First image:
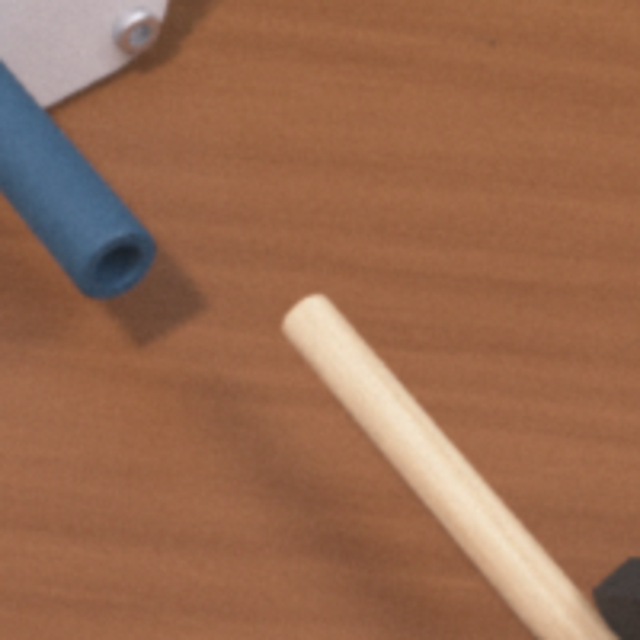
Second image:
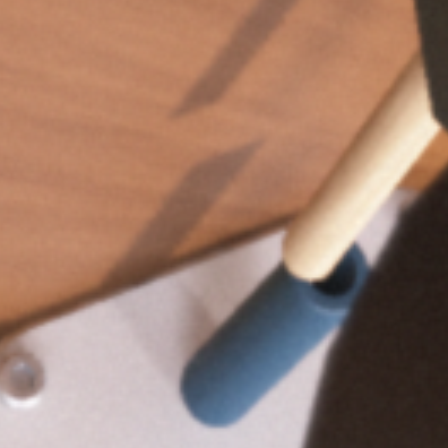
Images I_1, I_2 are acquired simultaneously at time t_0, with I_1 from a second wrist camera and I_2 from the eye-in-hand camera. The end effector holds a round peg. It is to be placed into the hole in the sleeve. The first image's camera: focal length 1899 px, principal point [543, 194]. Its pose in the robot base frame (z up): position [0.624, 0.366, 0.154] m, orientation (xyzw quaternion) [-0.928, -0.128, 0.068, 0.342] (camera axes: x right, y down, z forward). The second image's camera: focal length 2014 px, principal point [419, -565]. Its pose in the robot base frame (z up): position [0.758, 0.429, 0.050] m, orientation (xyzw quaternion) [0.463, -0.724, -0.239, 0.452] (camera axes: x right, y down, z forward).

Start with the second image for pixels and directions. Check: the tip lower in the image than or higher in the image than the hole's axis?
lower
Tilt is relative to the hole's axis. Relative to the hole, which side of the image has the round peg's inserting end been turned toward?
Right
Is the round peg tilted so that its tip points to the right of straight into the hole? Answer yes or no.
yes
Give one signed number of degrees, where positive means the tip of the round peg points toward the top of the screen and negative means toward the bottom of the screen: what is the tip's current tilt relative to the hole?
-3
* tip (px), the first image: [305, 316]
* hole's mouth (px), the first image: [118, 266]
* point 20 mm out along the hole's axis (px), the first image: [230, 401]
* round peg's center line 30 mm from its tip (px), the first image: [503, 550]
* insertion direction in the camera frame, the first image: [-0.62, -0.58, 0.53]
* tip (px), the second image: [307, 250]
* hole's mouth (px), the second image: [332, 270]
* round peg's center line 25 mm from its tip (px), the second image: [404, 120]
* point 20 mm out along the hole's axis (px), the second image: [408, 192]
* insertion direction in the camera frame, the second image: [-0.38, 0.64, 0.67]
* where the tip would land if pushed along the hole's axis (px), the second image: [246, 315]
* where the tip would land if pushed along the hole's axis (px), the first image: [208, 208]
